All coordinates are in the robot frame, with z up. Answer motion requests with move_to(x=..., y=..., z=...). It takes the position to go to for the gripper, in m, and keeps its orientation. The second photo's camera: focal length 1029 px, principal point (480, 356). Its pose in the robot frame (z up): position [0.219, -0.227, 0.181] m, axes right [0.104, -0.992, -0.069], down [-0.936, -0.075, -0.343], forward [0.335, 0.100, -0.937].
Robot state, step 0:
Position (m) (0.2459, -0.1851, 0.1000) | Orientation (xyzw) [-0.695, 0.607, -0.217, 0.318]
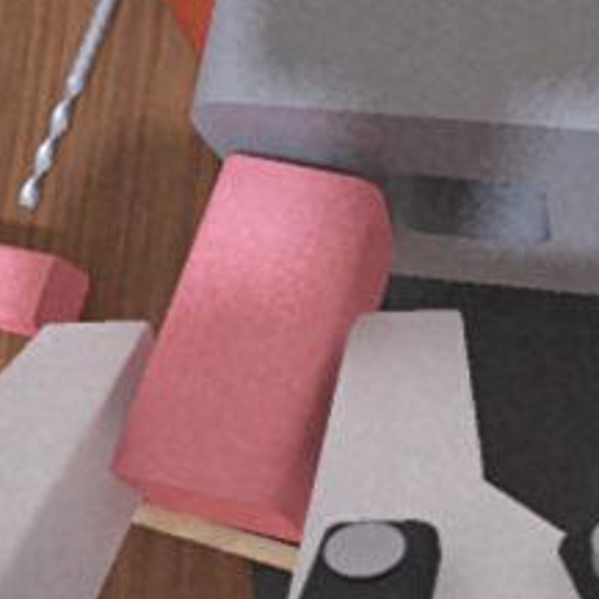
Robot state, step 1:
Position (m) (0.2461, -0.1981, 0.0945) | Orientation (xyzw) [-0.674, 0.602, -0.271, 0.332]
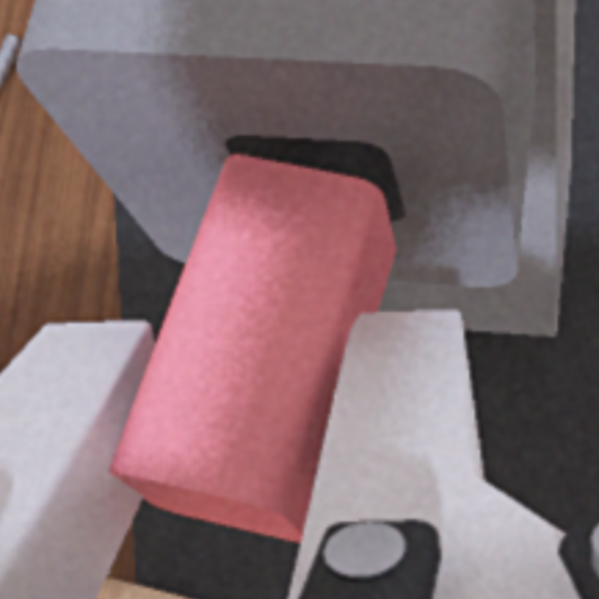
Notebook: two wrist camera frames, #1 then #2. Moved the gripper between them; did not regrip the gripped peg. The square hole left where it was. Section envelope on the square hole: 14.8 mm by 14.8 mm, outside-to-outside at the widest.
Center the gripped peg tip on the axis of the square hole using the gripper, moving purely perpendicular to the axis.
move_to(x=0.2461, y=-0.1981, z=0.0944)
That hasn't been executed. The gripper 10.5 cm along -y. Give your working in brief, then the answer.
Now at (0.2461, -0.1981, 0.0945)
Move by (0.0000, -0.1050, 0.0000)
x: 0.2461 + 0.0000 = 0.2461
y: -0.1981 - 0.1050 = -0.3031
z: 0.0945 + 0.0000 = 0.0945
Answer: move_to(x=0.2461, y=-0.3031, z=0.0945)
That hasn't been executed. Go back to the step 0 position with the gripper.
move_to(x=0.2459, y=-0.1851, z=0.1000)
